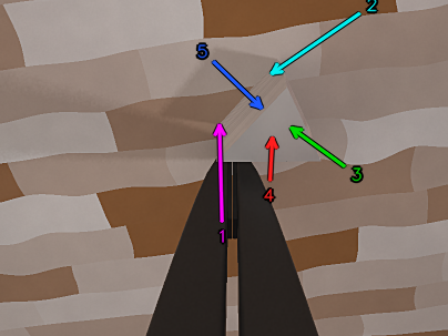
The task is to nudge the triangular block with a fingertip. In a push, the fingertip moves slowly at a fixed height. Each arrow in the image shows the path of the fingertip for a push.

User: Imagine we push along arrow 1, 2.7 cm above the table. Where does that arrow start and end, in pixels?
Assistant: From (221, 221) to (219, 125)

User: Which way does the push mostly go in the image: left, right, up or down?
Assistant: up

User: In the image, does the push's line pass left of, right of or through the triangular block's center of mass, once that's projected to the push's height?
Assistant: Left of it

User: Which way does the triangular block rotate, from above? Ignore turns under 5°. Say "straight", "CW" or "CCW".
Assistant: CW
